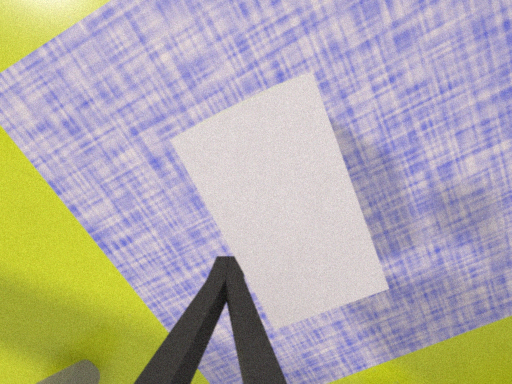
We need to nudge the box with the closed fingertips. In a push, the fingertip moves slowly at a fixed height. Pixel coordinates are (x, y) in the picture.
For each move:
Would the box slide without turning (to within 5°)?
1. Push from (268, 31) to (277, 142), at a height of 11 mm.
No
